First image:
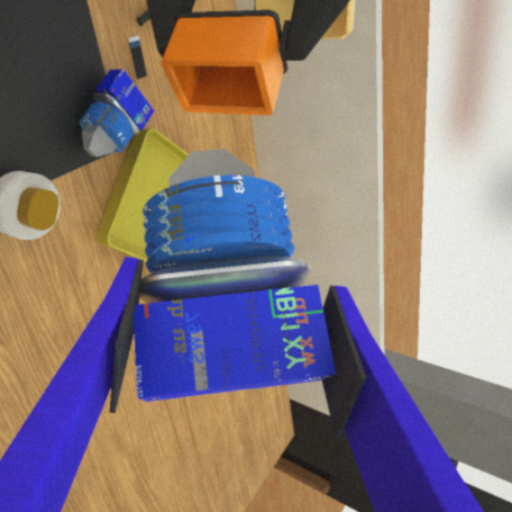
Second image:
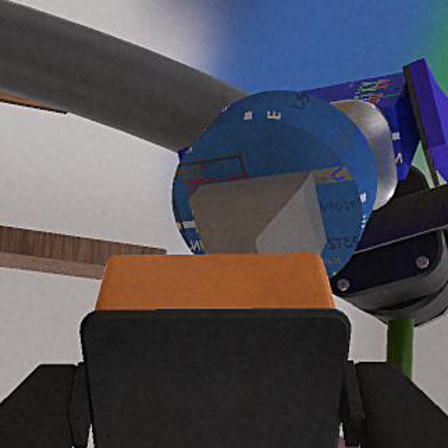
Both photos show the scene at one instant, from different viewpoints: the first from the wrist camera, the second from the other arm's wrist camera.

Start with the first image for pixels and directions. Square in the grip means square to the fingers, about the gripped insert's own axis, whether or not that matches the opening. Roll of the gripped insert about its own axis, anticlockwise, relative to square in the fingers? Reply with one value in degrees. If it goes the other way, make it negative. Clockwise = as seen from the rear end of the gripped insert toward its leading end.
+7
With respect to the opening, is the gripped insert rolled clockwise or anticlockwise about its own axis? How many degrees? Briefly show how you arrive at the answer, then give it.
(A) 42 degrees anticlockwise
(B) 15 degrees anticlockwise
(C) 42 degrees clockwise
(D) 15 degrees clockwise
Across its leading end, its midline runs from (192, 157) to (224, 154)
Matched to the opening, that would run from (192, 159) to (223, 151)
So it's rolled about 15° clockwise
=> D
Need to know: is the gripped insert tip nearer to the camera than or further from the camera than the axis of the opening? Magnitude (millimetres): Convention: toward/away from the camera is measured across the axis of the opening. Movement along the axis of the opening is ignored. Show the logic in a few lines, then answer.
The first image: leading end at (208, 155), opening at (218, 89)
The second image: leading end at (235, 256), opening at (215, 324)
Let g be the gap along the axis, d the offset away from the first image's camera, and s the offset to the right in the first image
s ≈ 4.1 mm
In the first image it looks 23.3 mm out along the axis: 0.79 g + 0.62 d - 0.01 s = 23.3
In the second image it looks 4.8 mm across the axis (right is positive): -0.44 d + 0.9 s = 4.8
Solving: g = 31.5 mm, d = -2.5 mm
=> 2.5 mm nearer
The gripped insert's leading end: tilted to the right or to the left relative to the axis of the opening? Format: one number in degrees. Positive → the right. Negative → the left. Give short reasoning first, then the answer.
Leading end at (208, 155)
50 mm back along its center line: (224, 287)
If it were straight, that would be at (168, 283)
The difference has a component of 54.5 px to the right
At about 3.06 px/mm, that's 54.5 / 3.06 = 17.8 mm
Its rear end leans asin(17.8 / 50) = 21° that way, so its leading end points to the left
=> -21
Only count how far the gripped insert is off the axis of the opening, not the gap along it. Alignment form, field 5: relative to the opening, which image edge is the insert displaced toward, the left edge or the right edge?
Right edge
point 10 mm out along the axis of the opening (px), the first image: (211, 109)
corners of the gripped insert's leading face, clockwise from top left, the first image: (191, 151), (224, 148), (224, 159), (192, 162)
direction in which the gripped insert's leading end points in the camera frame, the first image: [-0.12, -0.92, 0.38]
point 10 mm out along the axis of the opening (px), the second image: (214, 300)
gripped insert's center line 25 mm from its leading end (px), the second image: (267, 206)
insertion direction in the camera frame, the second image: [-0.01, 0.57, -0.82]
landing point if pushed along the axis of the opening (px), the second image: (239, 326)
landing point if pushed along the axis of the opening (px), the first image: (229, 88)
